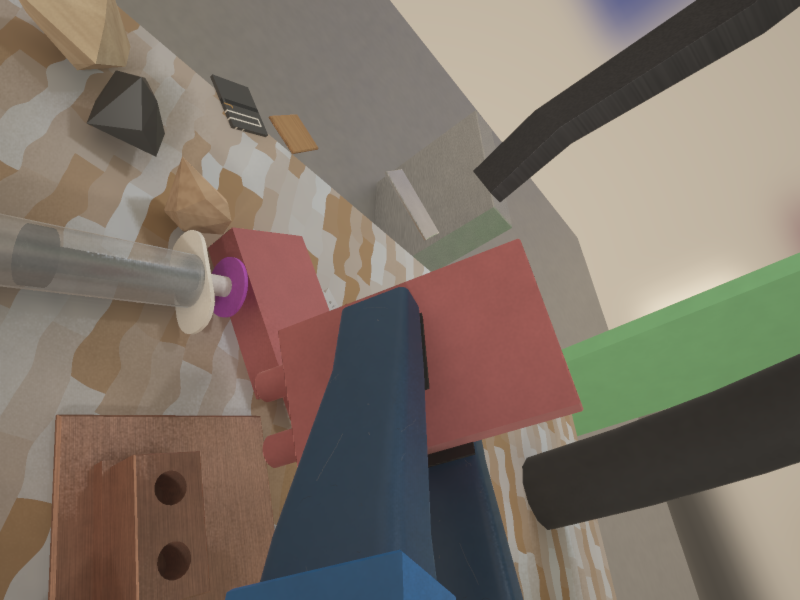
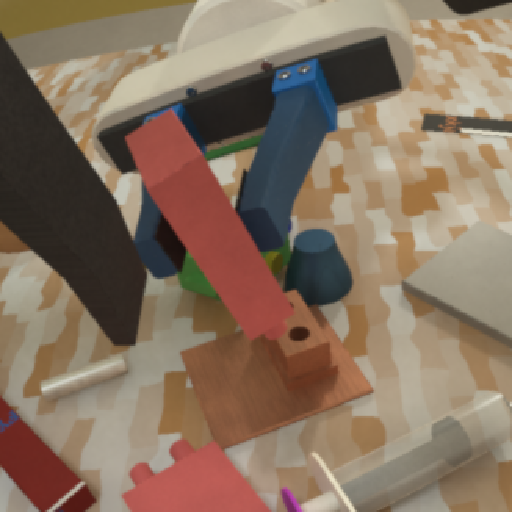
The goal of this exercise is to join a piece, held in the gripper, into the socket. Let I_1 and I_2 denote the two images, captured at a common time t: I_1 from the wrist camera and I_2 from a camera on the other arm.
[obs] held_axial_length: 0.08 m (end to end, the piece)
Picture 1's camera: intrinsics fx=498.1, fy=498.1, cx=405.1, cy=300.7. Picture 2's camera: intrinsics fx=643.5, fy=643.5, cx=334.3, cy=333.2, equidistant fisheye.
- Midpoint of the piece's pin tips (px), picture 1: (267, 419)
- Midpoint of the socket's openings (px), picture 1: (172, 523)
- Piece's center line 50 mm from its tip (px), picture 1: (433, 363)
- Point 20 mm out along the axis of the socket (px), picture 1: (216, 506)
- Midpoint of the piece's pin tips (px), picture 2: (267, 316)
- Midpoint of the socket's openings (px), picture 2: (291, 320)
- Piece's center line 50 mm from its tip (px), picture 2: (205, 218)
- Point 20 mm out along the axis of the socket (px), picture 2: (285, 283)
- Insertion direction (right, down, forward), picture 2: [0.06, 0.72, 0.70]
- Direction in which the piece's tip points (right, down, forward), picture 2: [0.33, 0.60, 0.73]
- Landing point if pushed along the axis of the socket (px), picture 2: (276, 363)
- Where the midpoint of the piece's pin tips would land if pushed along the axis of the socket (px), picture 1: (215, 444)

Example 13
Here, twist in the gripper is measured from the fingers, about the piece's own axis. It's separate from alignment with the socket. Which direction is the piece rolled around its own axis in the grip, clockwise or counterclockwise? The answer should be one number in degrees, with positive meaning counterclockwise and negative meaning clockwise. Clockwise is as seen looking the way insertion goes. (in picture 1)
28

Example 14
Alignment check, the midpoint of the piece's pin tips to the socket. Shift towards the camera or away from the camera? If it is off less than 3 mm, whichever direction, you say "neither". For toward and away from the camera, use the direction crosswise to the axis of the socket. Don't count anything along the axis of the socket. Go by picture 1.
Towards

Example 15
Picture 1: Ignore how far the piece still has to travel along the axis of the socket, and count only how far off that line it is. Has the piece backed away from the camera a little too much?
Yes

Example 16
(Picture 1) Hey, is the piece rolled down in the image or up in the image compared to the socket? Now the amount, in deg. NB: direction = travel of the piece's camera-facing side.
Down, 1°

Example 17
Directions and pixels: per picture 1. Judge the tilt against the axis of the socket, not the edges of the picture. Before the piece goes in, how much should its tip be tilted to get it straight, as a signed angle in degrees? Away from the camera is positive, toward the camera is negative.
+16°

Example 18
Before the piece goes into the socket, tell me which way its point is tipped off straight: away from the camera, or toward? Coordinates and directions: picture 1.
Toward

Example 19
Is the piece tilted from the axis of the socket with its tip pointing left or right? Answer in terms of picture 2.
Right

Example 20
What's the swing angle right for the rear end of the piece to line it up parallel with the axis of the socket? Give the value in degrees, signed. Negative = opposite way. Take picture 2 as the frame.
16

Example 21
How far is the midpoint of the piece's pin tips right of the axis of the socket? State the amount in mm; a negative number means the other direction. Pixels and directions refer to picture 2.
-8.8

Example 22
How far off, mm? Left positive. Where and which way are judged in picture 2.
8.8 mm
